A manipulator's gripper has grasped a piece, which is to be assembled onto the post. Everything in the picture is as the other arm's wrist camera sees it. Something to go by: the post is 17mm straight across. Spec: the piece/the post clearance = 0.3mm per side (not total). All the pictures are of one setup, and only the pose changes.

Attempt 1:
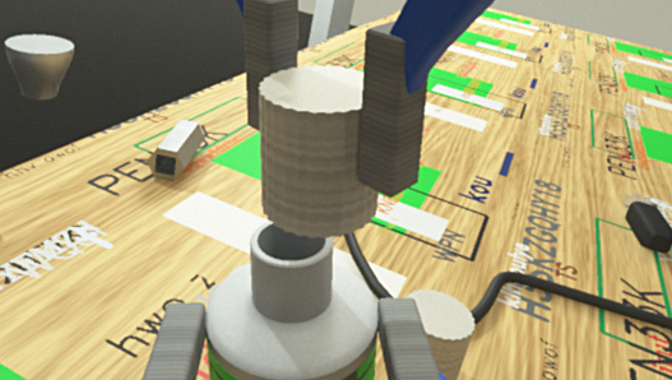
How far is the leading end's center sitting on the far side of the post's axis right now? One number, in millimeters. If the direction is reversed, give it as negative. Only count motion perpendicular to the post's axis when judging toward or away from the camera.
2.1
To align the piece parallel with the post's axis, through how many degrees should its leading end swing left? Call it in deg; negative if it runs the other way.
0

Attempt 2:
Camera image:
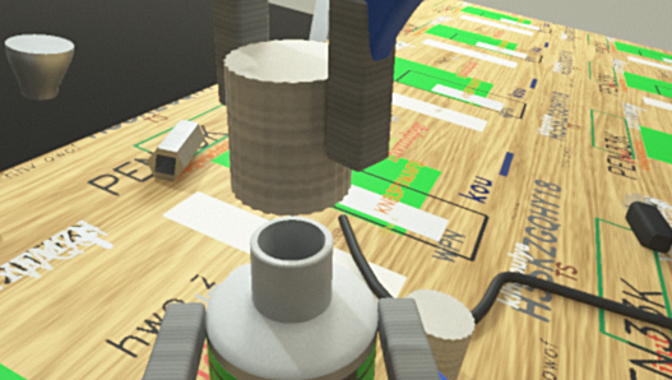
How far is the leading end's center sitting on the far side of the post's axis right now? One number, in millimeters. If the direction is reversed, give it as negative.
0.0
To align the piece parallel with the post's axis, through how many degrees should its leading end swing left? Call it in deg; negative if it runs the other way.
0

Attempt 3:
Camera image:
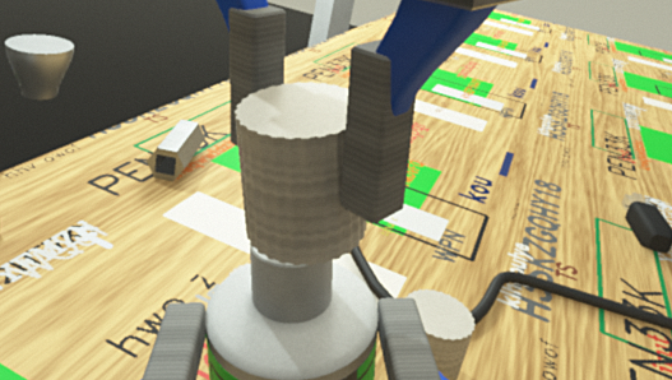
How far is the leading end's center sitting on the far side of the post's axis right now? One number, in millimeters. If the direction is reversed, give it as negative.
-3.4
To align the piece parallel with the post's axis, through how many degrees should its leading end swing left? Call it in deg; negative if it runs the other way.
2

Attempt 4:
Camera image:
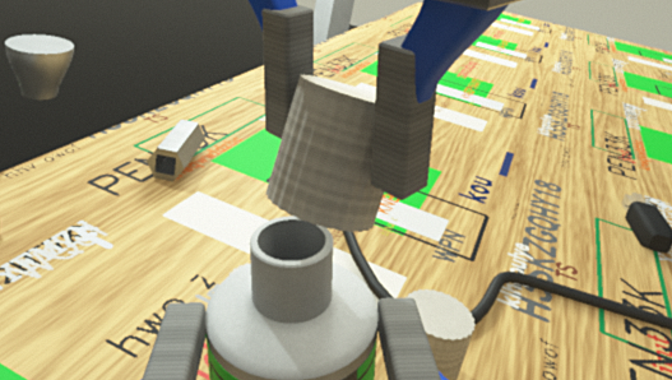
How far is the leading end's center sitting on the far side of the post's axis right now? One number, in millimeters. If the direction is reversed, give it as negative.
4.6
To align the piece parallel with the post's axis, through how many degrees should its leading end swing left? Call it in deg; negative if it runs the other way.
-16
